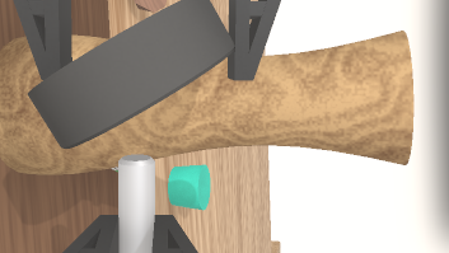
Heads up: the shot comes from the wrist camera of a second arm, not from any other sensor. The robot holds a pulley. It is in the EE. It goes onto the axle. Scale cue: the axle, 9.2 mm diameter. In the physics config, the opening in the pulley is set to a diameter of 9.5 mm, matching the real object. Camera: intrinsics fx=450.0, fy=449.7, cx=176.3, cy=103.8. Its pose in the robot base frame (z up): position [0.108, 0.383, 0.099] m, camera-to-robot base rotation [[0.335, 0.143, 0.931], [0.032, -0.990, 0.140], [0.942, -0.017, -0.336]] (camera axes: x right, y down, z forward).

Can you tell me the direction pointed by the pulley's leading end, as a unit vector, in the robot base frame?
[0.40, -0.82, 0.42]
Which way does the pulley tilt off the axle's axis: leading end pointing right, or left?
right
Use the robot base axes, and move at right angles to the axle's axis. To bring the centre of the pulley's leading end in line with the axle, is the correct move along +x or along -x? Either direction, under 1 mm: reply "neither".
-x
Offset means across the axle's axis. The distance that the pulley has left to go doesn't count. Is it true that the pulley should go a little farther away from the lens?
No
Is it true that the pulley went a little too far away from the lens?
Yes
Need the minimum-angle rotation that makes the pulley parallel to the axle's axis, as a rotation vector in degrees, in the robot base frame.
[27, 8, -11]
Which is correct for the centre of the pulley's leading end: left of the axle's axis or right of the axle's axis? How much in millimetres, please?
right, 3 mm
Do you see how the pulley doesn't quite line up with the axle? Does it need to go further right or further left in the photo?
It needs to go further left.
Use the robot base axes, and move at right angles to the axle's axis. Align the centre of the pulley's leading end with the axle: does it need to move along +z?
no
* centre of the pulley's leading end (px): (149, 97)
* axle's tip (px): (136, 157)
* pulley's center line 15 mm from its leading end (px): (119, 45)
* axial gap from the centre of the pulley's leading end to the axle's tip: 15 mm
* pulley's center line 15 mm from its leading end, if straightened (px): (149, 37)
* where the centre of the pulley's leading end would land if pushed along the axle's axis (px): (149, 154)
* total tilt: 30.4°
